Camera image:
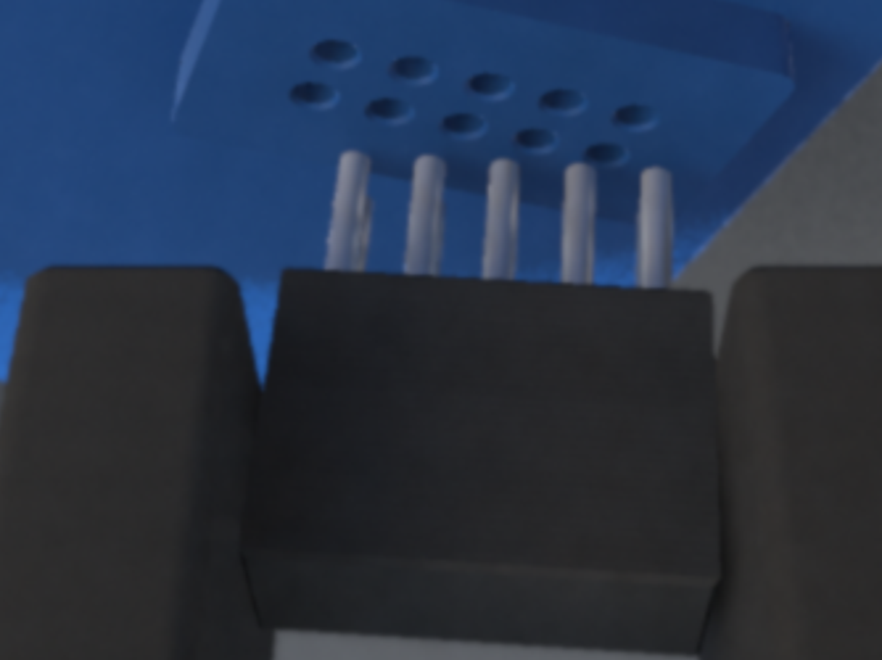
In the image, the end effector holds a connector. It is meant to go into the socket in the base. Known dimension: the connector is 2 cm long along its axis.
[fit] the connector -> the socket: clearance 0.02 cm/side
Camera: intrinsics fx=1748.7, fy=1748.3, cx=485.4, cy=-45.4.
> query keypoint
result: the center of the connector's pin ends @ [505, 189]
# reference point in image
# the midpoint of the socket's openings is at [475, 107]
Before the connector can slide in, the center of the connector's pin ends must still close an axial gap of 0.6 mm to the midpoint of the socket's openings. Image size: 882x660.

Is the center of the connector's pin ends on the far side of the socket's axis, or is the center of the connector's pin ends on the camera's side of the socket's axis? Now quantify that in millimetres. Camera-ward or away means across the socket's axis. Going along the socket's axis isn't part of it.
far side, 6 mm
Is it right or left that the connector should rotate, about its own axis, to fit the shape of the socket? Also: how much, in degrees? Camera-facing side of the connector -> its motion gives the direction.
right, 20 deg
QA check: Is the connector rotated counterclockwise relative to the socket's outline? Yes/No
Yes
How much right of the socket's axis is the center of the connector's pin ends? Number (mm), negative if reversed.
+1
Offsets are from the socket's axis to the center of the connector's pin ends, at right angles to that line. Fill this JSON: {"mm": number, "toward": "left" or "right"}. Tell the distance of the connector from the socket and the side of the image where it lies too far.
{"mm": 1, "toward": "right"}
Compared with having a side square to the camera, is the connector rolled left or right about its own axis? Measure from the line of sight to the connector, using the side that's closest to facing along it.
left
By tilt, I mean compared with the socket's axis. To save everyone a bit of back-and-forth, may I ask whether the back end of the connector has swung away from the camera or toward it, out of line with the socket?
Toward
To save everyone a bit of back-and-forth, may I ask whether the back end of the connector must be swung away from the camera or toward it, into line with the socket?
Away
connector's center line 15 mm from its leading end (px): [484, 491]
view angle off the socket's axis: 57 deg
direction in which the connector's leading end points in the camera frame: [0.06, -0.75, 0.66]
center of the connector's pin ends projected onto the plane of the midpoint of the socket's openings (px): [505, 177]
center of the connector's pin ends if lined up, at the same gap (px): [475, 119]
